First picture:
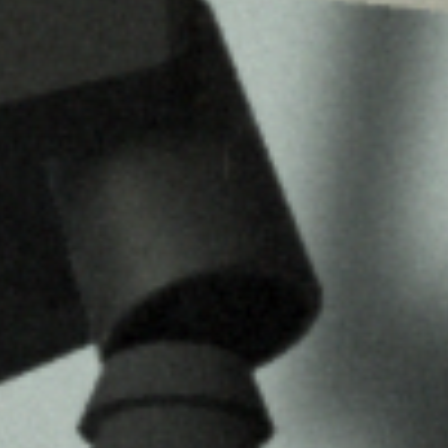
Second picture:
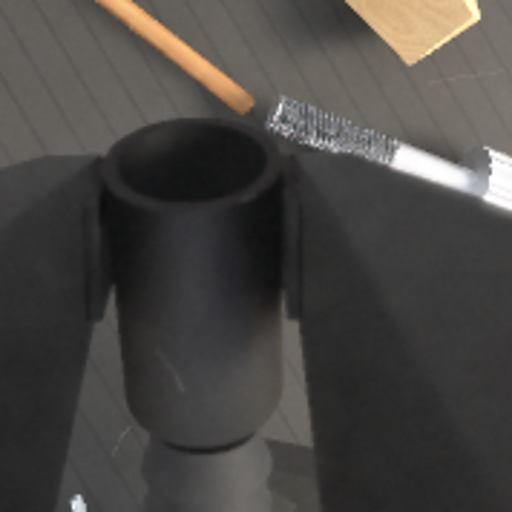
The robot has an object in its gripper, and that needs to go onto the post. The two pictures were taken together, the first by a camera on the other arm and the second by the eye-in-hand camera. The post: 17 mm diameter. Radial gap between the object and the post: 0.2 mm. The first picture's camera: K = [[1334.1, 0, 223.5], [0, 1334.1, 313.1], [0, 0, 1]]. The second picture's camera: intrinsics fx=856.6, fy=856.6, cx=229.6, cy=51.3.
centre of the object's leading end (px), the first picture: (213, 333)
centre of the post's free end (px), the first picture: (177, 374)
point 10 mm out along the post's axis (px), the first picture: (178, 273)
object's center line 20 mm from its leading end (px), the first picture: (155, 159)
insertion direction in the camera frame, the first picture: [0.00, 0.90, -0.44]
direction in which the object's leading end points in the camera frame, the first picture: [0.28, 0.82, -0.49]
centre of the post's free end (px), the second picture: (205, 424)
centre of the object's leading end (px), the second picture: (204, 383)
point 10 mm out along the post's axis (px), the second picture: (204, 350)
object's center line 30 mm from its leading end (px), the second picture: (193, 191)
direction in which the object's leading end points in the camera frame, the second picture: [0.03, 0.91, 0.41]
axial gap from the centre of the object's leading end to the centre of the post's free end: 3.8 mm
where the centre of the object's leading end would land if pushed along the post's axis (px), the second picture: (204, 411)
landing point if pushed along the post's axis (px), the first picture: (213, 372)
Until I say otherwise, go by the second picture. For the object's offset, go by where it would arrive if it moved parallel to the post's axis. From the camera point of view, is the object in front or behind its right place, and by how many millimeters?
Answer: Behind, 3.2 mm
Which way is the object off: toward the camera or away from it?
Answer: Away from the camera, 3.2 mm.
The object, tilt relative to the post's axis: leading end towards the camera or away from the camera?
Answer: away
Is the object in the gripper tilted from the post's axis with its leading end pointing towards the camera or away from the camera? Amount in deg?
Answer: away, 17°
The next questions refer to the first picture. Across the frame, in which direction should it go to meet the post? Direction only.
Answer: left
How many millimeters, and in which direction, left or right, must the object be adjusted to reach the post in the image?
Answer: 3.1 mm, left
